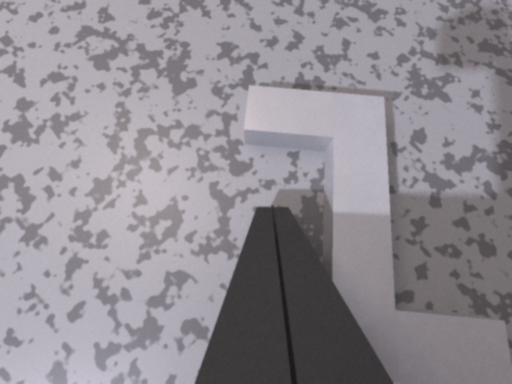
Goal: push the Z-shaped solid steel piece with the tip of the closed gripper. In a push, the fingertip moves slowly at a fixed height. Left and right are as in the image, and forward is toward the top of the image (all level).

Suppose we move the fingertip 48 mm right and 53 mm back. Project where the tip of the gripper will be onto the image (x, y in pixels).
(373, 327)

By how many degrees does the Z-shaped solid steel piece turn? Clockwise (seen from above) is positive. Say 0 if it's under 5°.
-19

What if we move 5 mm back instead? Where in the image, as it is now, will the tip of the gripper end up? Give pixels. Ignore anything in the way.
(271, 227)

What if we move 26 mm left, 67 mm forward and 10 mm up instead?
(224, 97)

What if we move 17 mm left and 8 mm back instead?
(239, 233)

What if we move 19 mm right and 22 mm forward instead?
(305, 178)

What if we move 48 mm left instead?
(180, 217)

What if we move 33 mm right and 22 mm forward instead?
(330, 179)
